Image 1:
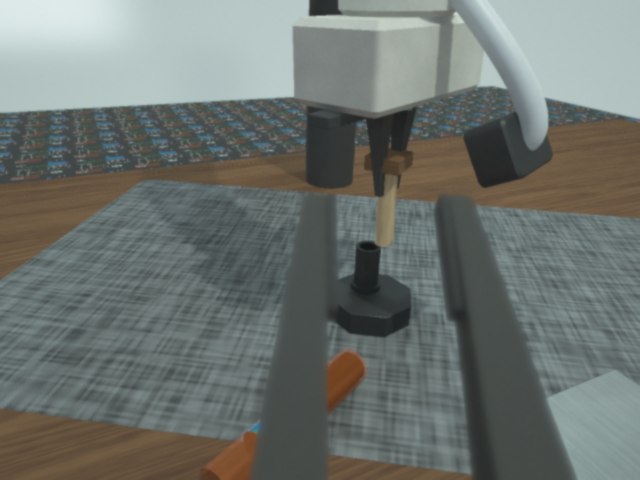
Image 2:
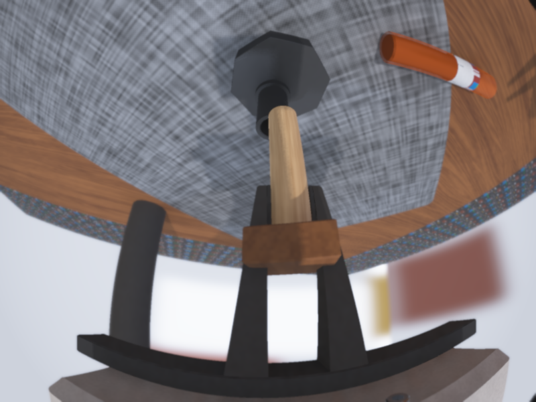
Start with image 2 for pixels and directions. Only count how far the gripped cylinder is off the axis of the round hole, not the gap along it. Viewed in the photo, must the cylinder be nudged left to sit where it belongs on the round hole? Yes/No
Yes

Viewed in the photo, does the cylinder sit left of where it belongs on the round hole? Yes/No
No

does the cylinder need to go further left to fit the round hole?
yes

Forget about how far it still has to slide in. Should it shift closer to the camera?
No

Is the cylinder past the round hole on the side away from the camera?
No

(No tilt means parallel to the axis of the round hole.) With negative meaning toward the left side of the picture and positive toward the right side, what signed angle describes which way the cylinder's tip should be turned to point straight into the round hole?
+2°
